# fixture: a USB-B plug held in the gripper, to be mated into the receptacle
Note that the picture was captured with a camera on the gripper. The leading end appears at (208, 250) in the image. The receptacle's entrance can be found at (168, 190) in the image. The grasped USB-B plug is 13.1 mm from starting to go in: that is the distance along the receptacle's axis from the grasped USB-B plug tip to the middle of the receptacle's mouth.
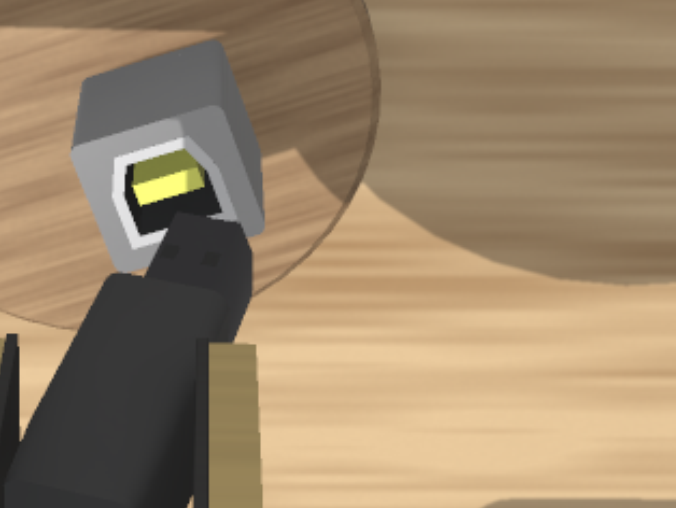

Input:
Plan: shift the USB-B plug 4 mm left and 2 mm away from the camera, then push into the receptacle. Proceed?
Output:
No. Swing the USB-B plug's back end 15° right and 5° toward the camera, pivoting on its leading end. Turn it 20° counterclockwise, as seen from its back end. Then make that move, and guide it straight in.
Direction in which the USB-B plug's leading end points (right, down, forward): [0.27, -0.38, 0.88]
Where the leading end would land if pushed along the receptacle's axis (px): (209, 174)
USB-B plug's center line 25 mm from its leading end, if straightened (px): (208, 440)
